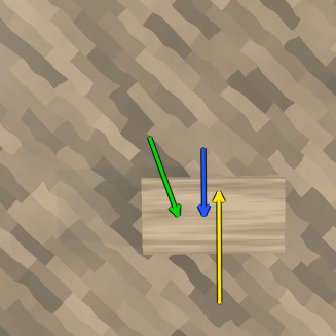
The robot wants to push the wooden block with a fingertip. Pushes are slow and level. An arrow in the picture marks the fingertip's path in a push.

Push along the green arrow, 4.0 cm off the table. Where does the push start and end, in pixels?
From [149, 137] to [177, 214]

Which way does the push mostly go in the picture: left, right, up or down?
down

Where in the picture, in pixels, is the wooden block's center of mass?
[207, 215]

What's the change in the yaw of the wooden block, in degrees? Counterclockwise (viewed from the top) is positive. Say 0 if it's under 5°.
24
